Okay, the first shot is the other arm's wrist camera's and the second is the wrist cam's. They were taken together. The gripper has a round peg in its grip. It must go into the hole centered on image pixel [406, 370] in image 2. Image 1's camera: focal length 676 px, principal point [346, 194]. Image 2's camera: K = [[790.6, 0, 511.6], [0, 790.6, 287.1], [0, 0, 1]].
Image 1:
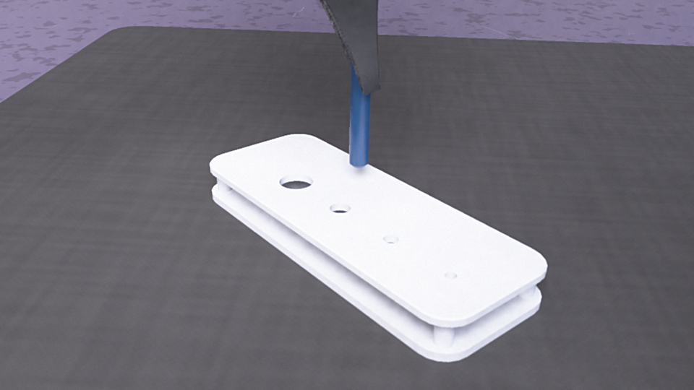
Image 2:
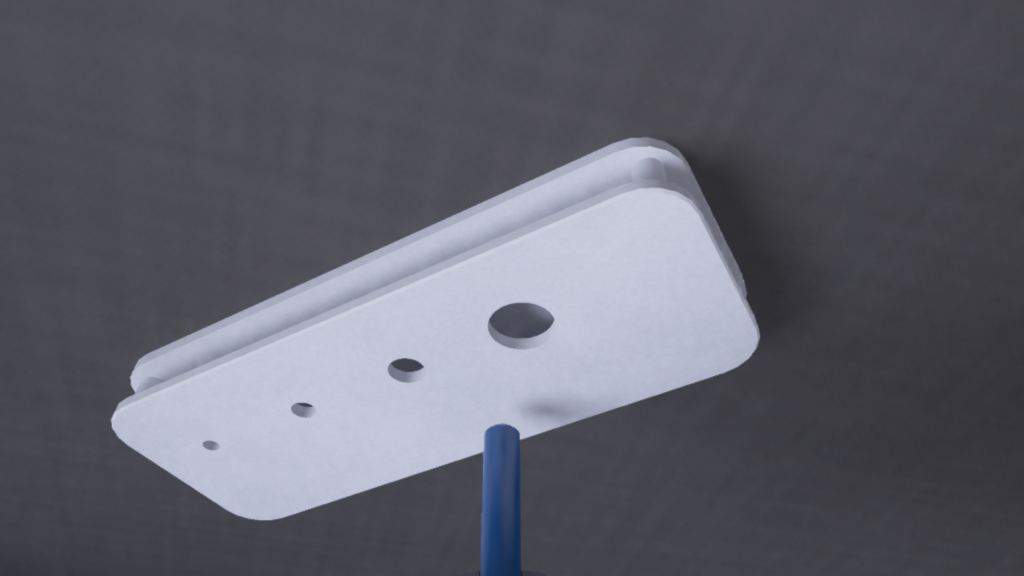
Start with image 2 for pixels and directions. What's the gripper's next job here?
Shift the round peg 16.9 mm left and 7.2 mm to the near side. Then push it straight in.
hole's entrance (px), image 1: [340, 208]
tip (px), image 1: [358, 165]
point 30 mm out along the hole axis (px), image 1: [341, 113]
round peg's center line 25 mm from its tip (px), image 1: [360, 89]
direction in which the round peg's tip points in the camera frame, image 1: [-0.02, 0.88, 0.47]
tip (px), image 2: [502, 430]
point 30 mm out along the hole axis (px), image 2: [386, 533]
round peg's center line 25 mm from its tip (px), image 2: [500, 569]
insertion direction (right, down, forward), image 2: [0.00, -0.69, 0.72]
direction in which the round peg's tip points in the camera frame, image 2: [0.00, -0.69, 0.72]
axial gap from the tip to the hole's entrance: 6.0 mm
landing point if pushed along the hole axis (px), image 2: [502, 402]
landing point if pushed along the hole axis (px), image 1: [358, 181]
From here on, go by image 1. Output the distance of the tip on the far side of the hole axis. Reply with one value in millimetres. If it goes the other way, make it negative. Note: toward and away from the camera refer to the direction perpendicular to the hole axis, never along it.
17.5
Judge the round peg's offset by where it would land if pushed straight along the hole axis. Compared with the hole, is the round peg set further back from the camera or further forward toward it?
Further back
